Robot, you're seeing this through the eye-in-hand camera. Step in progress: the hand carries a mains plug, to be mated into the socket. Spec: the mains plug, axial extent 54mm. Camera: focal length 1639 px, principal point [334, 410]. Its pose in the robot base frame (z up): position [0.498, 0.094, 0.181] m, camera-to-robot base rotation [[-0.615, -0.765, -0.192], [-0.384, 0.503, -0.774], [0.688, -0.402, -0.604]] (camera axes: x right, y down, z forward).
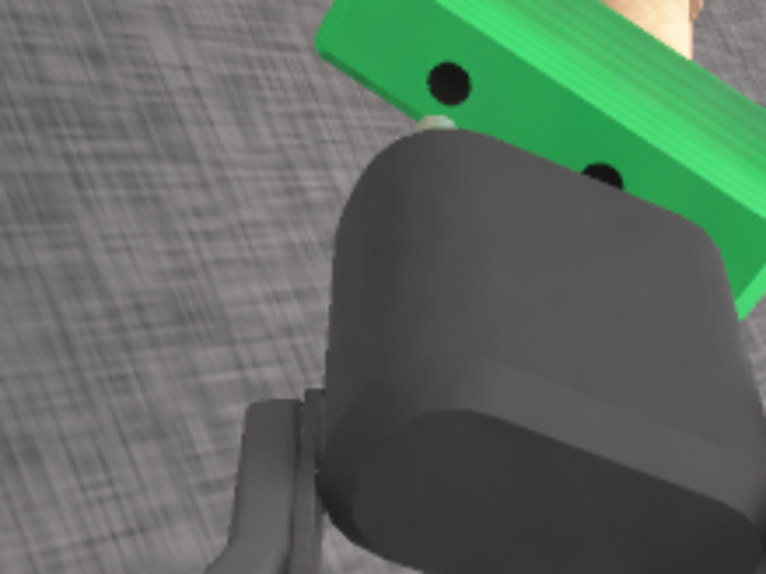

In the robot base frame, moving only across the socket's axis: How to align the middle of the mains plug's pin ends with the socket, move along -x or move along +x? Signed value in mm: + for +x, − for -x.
1.4

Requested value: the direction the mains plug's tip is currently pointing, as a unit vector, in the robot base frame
[0.29, -0.93, -0.20]

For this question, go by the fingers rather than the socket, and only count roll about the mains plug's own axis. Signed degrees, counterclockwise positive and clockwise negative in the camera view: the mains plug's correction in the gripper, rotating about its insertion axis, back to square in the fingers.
25.6°

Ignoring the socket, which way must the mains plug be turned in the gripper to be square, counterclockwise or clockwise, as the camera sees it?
It must be turned counterclockwise in the gripper.

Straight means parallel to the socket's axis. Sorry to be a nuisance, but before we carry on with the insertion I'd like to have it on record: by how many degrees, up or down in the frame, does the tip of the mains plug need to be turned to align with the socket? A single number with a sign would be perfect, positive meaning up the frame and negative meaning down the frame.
-6.3°

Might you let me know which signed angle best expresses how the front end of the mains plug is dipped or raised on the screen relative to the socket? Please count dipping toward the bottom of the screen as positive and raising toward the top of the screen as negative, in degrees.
-6.3°

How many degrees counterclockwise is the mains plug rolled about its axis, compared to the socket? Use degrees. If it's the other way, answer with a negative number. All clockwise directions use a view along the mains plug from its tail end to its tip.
2.5

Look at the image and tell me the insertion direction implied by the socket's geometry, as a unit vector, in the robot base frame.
[0.00, -1.00, -0.04]

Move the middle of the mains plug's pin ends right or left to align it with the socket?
Left

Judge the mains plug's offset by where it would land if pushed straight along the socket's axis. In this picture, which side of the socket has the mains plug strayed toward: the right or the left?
It has strayed toward the right.

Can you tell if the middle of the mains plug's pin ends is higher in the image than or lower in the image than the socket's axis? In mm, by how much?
0.2 mm lower

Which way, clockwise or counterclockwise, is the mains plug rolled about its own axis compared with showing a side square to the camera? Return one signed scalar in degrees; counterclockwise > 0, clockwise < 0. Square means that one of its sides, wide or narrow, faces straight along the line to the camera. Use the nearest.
-32.5

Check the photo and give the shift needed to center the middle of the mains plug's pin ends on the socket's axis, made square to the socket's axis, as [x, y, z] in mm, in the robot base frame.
[1.4, 0.0, -1.3]

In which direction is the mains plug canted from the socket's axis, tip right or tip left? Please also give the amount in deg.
18.6° left

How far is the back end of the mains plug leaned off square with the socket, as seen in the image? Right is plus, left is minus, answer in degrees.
18.6°

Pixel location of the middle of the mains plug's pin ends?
[520, 167]

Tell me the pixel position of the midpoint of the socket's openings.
[524, 134]

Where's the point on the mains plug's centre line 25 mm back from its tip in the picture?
[535, 308]

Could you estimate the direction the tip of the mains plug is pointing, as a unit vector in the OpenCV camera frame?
[0.04, -0.61, 0.79]

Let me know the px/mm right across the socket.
9.4

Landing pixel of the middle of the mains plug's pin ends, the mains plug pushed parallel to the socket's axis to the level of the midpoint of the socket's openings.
[542, 138]

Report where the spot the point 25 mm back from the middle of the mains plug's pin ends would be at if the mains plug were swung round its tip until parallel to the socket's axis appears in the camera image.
[444, 272]
